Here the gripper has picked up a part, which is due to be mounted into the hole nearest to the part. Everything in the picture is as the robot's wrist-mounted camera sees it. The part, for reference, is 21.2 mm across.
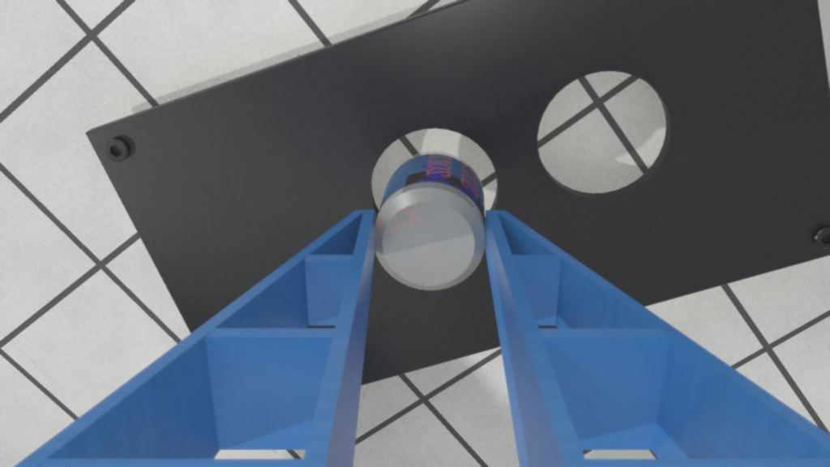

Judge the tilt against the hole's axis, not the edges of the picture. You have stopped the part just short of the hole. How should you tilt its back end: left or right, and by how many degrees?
Right, 3°

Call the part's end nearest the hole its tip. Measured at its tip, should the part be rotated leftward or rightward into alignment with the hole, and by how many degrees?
Leftward, 3°

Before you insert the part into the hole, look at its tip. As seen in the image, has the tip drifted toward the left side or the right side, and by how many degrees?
The right side, 3 degrees
